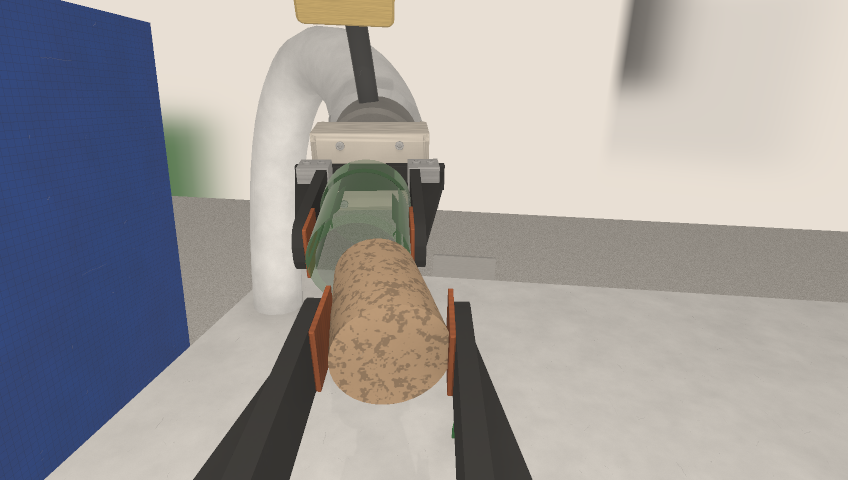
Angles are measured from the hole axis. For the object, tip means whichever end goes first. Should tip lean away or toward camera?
toward
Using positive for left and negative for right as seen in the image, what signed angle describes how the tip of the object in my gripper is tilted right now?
8°
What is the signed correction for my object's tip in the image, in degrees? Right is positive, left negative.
8°
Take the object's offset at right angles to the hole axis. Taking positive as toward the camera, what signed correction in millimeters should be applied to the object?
-1.7 mm
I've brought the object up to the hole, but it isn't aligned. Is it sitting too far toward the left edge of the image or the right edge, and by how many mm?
The right edge, 6.9 mm
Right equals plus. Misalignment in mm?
6.9 mm
